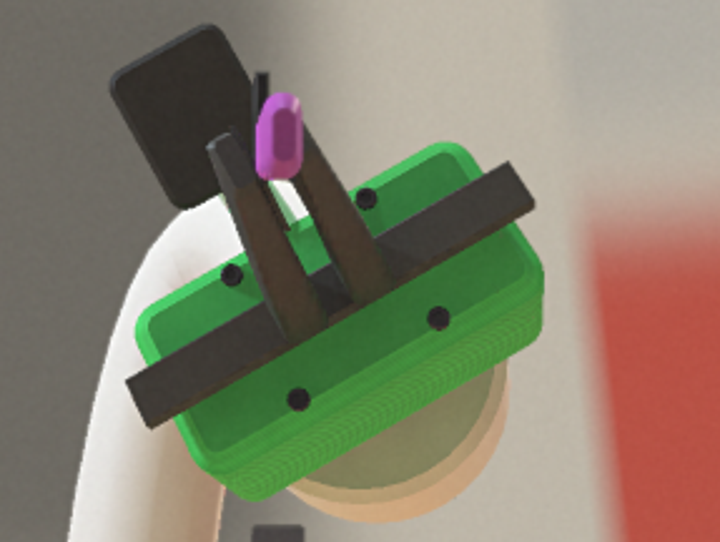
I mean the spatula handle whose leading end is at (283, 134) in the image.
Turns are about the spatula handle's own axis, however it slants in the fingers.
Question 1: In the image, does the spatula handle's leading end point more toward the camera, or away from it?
Toward
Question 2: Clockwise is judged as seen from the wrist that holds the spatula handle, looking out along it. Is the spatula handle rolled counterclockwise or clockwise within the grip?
Counterclockwise
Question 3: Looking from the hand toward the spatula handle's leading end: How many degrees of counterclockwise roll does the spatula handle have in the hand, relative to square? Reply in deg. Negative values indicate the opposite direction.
+29.6
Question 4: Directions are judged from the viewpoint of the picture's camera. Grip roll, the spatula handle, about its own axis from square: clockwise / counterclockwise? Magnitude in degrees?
Clockwise, 29.6°
